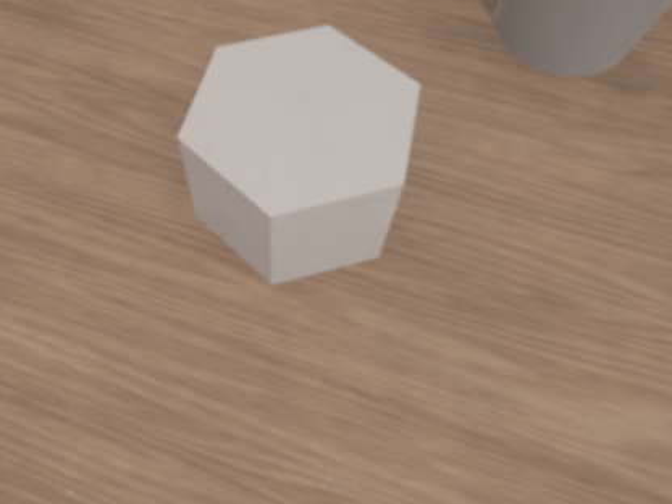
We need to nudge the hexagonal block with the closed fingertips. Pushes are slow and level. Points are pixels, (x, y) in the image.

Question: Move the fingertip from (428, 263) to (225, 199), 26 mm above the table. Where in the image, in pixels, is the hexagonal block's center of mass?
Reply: (299, 155)

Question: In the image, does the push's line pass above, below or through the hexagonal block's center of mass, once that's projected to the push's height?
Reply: Below it

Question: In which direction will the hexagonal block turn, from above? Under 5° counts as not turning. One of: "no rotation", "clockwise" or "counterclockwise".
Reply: clockwise
